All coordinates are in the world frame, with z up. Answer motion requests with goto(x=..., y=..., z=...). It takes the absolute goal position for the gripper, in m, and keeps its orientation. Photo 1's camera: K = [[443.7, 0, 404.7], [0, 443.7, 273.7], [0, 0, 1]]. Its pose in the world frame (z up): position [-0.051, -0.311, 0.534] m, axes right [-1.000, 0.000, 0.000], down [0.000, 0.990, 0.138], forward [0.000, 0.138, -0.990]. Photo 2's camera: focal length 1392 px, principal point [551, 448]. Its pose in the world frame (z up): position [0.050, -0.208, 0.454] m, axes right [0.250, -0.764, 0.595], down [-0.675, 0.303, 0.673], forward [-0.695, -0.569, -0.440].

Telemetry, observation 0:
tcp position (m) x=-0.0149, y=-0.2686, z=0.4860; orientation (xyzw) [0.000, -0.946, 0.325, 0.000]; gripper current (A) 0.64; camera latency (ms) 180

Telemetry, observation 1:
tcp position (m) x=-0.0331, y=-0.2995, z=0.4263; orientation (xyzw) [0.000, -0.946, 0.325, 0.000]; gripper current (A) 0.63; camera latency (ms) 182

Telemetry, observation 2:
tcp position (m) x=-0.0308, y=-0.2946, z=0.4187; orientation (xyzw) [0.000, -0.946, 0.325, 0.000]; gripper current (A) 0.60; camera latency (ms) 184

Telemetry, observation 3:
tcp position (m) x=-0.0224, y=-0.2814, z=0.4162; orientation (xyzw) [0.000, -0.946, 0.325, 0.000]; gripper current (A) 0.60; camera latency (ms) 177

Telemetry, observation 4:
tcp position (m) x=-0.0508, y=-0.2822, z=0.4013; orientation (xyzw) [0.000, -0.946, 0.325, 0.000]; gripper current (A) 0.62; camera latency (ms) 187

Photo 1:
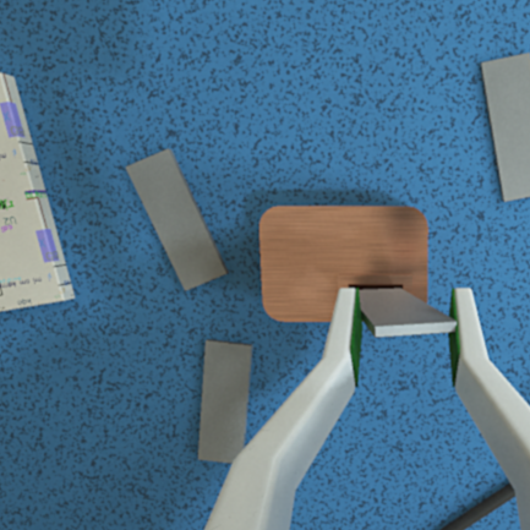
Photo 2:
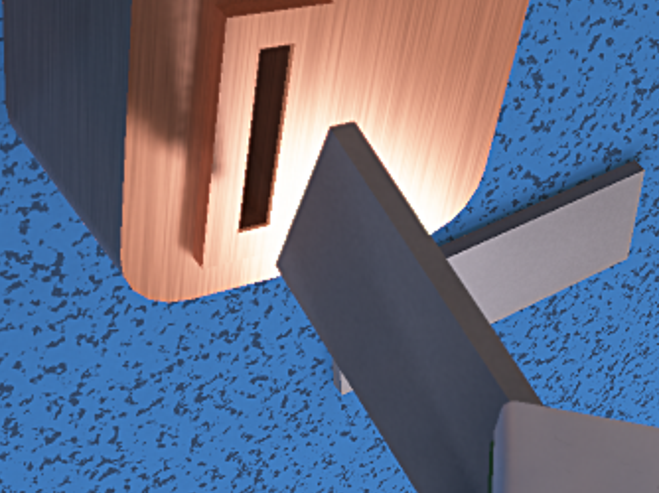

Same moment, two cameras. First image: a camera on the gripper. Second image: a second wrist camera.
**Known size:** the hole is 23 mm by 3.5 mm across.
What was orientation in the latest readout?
[0.000, -0.946, 0.325, 0.000]
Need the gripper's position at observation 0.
x=-0.0149, y=-0.2686, z=0.4860
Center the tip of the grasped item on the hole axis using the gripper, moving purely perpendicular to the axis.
goto(x=-0.0509, y=-0.2822, z=0.4013)
